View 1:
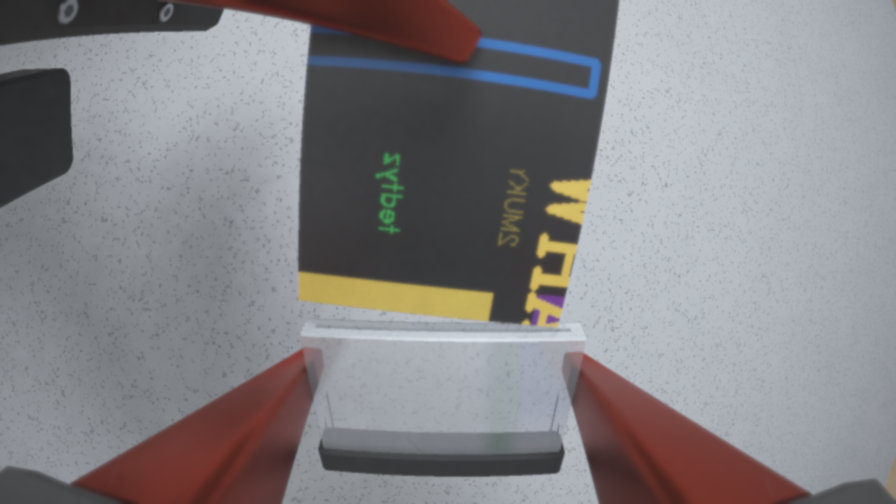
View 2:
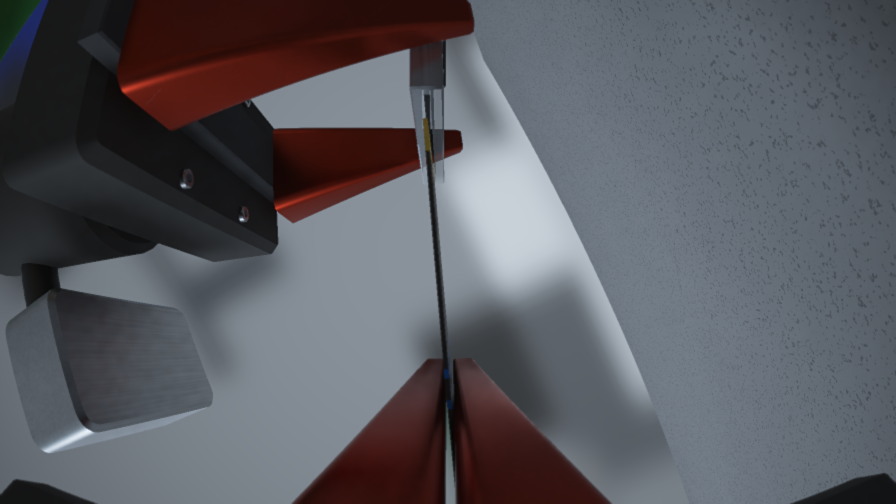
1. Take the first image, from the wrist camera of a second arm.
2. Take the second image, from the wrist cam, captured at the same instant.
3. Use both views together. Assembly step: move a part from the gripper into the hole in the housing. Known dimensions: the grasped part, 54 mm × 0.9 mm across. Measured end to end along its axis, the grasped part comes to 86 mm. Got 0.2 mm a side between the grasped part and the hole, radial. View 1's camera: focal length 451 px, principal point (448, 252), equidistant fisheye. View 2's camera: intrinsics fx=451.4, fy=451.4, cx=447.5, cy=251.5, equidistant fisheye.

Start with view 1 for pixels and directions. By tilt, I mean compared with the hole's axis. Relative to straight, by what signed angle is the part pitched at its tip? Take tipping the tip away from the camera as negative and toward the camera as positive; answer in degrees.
+3°
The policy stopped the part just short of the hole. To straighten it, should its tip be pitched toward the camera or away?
Its tip should be pitched away from the camera.
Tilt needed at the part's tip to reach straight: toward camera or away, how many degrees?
Away, 3°
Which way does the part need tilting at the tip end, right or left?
Right
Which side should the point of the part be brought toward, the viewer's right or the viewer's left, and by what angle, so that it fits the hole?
The viewer's right, 6°
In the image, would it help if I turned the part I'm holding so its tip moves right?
Yes
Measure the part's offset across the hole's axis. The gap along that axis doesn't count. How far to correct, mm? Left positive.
-3 mm
